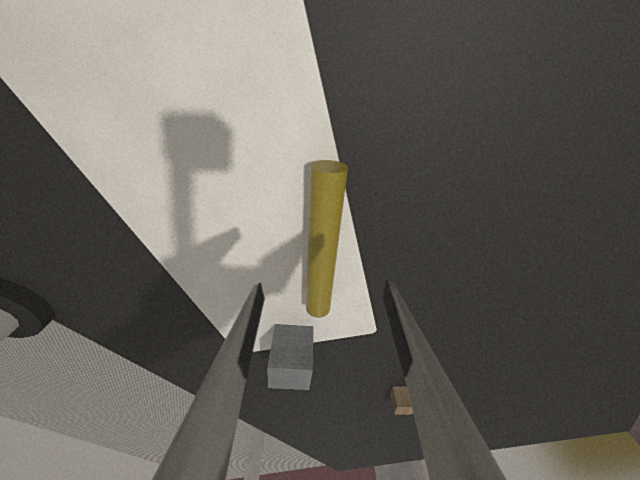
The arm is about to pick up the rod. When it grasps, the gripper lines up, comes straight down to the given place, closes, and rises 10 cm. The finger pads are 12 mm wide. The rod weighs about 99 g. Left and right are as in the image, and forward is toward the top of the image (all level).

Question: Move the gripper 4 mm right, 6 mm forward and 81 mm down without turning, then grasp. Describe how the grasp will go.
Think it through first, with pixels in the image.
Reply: Open fingertips: (287, 203) and (367, 201)
Their height above the table: 36 mm
Way in: clear.
Between the pads: nothing. They close 7 mm short of it.
Answer: The fingers miss it, and close on air.

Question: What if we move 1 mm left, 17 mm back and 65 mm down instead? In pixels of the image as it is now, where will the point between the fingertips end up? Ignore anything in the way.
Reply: (320, 240)

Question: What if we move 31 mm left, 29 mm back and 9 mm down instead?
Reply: (270, 312)

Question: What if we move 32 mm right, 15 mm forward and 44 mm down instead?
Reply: (375, 218)

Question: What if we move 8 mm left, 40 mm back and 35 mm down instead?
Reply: (310, 292)

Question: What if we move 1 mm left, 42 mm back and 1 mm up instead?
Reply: (320, 340)

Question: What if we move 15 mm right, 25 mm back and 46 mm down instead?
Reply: (343, 265)

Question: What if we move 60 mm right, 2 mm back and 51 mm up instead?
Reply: (504, 407)

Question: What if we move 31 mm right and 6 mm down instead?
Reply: (383, 280)
